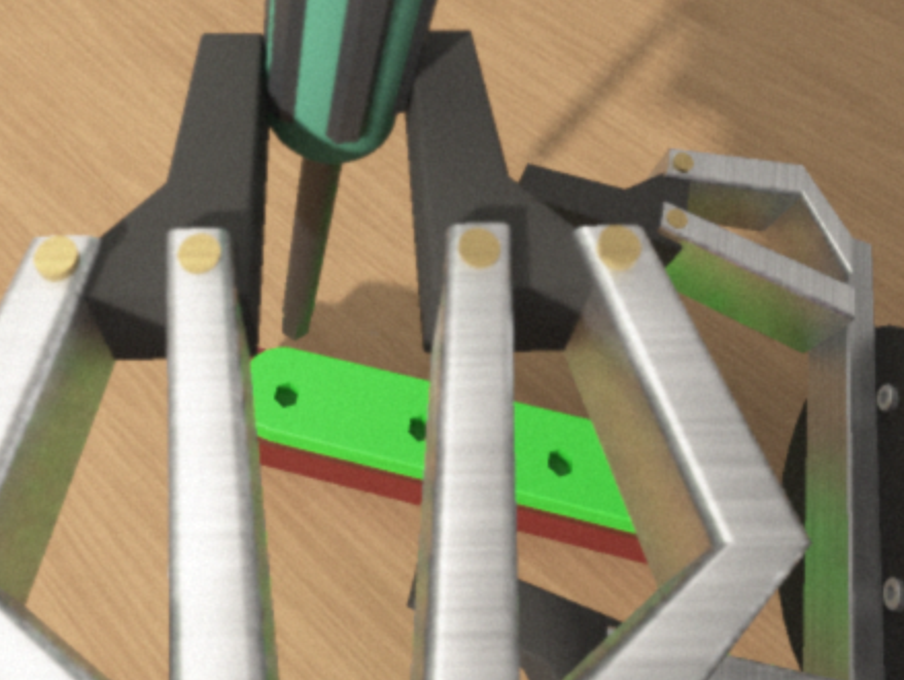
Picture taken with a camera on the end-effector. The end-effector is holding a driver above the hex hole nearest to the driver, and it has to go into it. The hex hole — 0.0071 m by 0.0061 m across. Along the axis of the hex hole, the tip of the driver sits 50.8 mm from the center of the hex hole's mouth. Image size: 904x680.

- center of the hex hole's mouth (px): [286, 394]
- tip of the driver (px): [295, 326]
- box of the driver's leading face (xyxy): [282, 312, 308, 340]
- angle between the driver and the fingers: 86.7°
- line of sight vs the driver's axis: 19.9°
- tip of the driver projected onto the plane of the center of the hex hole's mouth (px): [298, 405]
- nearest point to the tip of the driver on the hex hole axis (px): [281, 314]
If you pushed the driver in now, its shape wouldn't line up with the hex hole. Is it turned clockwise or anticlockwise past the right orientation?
It's turned anticlockwise past it.
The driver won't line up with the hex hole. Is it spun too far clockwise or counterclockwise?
It's spun 14.0° too far counterclockwise.
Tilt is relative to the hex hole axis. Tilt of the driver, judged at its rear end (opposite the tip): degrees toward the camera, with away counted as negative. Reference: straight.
2.8°
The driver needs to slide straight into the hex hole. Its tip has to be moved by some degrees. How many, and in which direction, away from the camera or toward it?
2.8 degrees, toward the camera.
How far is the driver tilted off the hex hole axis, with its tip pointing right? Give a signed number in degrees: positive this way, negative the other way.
-4.1
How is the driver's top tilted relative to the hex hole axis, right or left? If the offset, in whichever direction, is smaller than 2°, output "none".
right
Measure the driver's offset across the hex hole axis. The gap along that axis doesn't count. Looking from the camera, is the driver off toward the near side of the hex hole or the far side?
Near side
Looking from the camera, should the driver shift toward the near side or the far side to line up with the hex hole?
Far side
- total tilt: 5.0°
